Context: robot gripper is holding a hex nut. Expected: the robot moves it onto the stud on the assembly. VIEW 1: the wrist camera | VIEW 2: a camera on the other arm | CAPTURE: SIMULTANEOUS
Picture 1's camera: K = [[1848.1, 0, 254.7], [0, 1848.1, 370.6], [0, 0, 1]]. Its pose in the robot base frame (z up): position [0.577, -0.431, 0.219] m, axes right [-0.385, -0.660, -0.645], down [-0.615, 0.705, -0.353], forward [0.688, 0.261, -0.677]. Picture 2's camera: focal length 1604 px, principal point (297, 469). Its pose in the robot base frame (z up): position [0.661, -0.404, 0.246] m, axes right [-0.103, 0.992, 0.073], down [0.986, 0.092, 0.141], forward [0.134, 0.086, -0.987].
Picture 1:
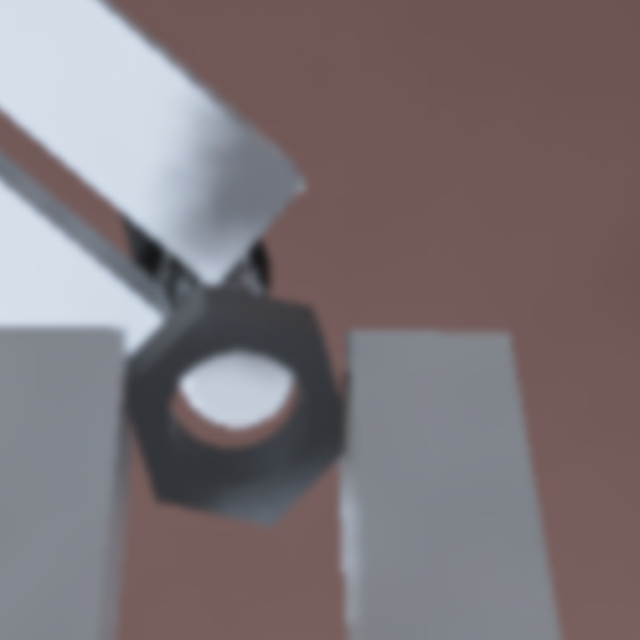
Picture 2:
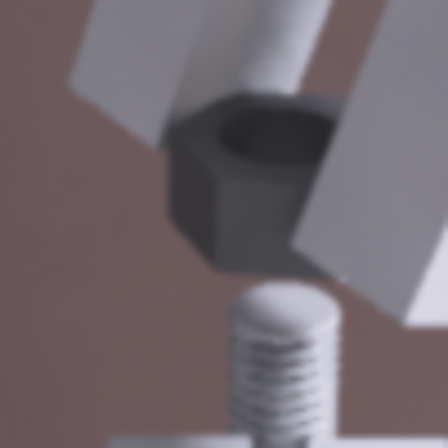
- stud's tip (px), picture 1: (239, 374)
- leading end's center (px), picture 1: (232, 385)
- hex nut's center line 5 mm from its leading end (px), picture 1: (237, 410)
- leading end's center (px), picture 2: (279, 229)
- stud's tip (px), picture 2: (283, 308)
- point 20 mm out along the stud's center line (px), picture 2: (286, 29)
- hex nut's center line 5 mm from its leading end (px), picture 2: (282, 161)
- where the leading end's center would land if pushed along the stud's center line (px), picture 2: (278, 322)
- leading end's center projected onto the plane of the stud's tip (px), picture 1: (222, 353)
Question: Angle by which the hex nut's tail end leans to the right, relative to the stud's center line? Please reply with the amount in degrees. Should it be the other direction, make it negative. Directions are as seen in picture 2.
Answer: 2
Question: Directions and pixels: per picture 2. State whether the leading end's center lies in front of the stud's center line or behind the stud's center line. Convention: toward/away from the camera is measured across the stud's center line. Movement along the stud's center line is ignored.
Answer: in front
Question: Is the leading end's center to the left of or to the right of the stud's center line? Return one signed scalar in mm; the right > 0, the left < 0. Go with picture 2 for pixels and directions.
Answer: -0.4
